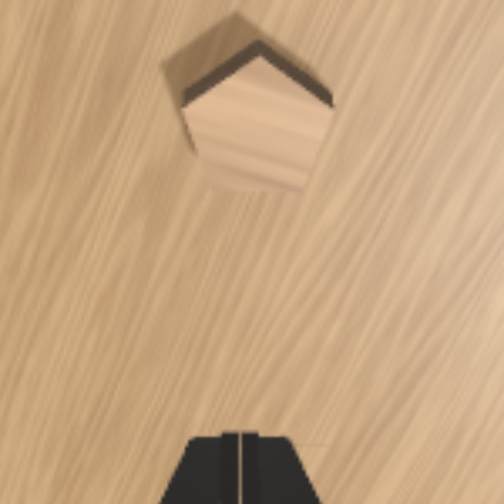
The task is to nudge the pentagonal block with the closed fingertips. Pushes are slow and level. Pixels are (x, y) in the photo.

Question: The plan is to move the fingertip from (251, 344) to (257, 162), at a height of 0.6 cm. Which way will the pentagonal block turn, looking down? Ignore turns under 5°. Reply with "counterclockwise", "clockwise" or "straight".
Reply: straight
